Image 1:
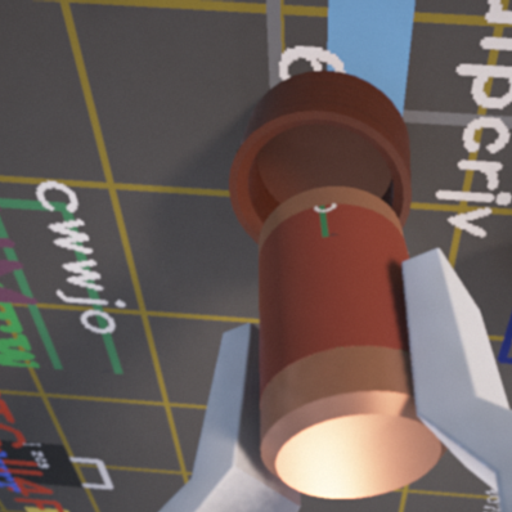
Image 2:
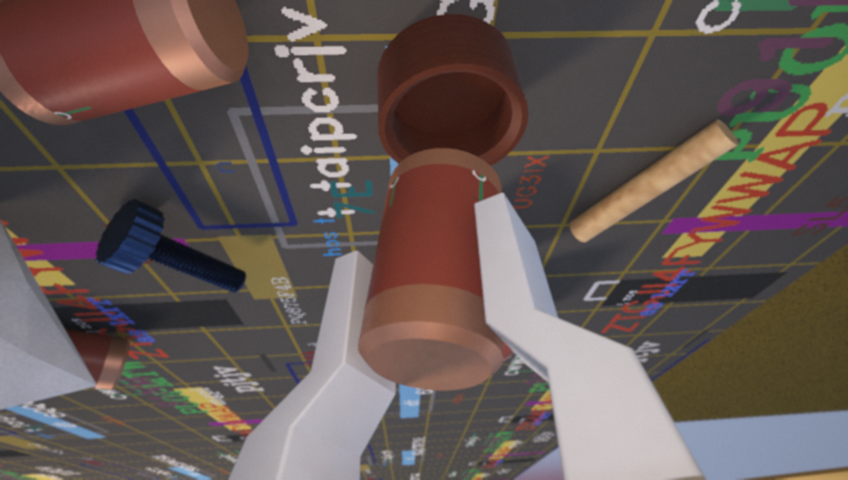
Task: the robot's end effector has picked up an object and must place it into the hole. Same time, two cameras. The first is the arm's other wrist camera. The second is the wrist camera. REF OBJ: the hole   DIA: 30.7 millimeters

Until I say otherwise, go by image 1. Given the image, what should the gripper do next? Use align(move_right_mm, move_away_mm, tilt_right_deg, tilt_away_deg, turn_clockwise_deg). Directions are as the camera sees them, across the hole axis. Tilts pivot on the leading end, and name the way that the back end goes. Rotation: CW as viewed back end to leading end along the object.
align(-3.2, 2.6, -10, -3, 0)
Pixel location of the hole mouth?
(319, 197)
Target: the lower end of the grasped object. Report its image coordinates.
(330, 238)
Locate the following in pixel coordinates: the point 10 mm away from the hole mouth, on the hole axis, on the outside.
(315, 225)
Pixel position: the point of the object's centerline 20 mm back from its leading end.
(340, 319)
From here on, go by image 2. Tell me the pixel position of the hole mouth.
(453, 127)
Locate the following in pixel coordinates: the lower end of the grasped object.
(445, 185)
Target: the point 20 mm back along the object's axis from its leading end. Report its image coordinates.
(439, 252)
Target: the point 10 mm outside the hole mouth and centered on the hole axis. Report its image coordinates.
(457, 156)
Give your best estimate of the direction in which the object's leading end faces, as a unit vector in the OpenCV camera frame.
[0.09, -0.79, 0.61]
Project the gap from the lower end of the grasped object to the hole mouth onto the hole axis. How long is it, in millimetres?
16.8 mm
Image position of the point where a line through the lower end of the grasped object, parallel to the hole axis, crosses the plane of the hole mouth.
(439, 134)
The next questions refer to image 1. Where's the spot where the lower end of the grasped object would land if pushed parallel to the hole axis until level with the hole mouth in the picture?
(336, 189)
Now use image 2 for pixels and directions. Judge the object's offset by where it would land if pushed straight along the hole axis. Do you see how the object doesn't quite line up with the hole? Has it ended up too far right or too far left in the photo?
It's ended up too far left.
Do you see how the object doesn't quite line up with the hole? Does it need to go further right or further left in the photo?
It needs to go further right.
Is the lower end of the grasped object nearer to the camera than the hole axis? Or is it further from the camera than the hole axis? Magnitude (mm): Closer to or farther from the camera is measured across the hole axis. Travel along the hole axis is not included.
Further, 1.6 mm
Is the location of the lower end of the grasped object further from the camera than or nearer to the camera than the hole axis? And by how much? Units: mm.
Further, 1.6 mm
